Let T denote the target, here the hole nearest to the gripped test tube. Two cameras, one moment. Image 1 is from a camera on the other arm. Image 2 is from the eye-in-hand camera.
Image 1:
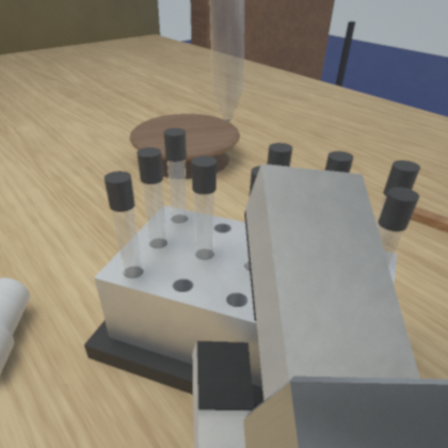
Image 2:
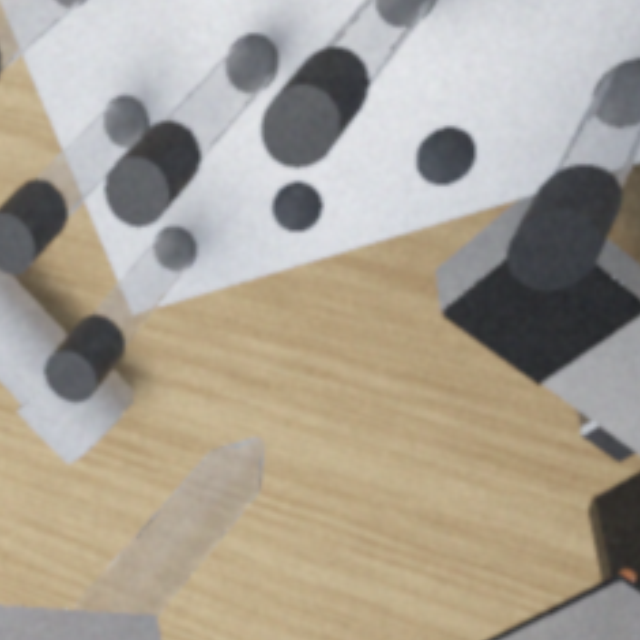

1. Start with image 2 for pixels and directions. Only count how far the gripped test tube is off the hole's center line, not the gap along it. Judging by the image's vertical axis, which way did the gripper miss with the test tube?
Down
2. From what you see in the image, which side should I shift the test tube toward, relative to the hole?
The right
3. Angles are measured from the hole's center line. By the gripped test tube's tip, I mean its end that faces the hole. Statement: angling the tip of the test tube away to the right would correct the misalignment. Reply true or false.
false
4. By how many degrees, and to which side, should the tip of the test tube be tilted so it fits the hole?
5° to the left
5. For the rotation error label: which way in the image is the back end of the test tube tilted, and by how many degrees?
Left, 5°
